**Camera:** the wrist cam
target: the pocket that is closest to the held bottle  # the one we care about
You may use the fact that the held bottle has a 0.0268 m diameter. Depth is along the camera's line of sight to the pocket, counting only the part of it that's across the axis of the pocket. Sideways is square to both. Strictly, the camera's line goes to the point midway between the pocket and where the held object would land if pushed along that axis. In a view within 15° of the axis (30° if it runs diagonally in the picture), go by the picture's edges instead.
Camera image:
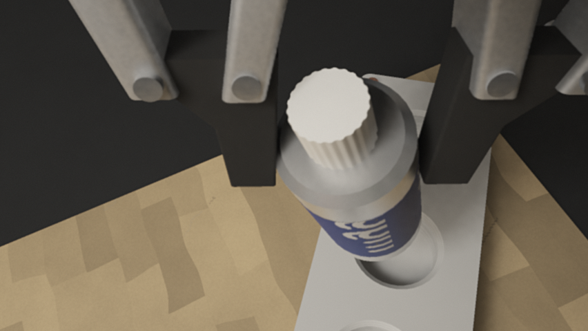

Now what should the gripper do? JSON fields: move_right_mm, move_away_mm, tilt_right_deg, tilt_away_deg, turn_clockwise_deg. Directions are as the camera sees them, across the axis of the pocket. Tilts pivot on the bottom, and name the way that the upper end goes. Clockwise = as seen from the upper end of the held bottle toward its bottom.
{"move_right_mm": 9.5, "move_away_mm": 8.8, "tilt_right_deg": 8, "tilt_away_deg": 11, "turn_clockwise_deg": 0}
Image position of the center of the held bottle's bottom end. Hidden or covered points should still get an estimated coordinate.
(373, 216)
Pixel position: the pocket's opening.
(397, 244)
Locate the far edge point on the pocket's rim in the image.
(406, 209)
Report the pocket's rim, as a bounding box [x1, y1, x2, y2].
[356, 208, 439, 283]
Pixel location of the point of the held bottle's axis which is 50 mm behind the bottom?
(346, 151)
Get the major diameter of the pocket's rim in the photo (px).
84 px
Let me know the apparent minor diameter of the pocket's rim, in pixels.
74 px
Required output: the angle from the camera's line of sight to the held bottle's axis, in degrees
15.8 degrees
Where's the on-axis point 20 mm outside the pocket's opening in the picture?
(404, 223)
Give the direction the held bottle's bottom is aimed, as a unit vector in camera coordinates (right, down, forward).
[0.32, 0.34, 0.89]
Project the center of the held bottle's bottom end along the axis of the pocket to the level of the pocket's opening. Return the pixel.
(365, 258)
